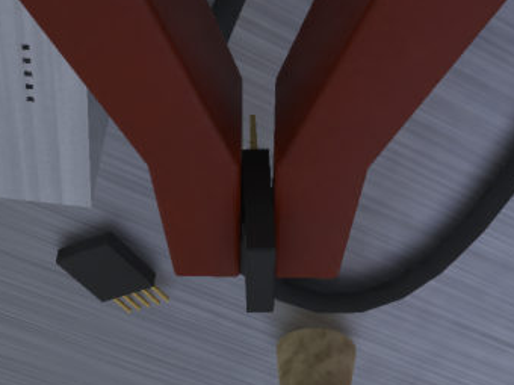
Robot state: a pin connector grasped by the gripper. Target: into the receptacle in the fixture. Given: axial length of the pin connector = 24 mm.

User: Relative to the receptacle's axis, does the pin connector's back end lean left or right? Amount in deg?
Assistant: Right, 6.1°

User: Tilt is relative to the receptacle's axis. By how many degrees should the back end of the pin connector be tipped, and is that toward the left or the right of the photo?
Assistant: 6.1°, toward the left.

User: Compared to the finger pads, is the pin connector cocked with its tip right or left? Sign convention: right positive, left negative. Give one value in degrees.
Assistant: -3.4
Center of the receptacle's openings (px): (27, 74)
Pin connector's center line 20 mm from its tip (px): (259, 258)
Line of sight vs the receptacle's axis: 46.2°
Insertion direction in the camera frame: [0.06, -0.79, 0.60]
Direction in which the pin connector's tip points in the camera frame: [-0.05, -0.79, 0.61]
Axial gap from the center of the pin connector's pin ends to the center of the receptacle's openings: 8.2 mm
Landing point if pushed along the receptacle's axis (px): (255, 100)
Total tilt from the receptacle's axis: 6.2°
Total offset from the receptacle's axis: 32.5 mm
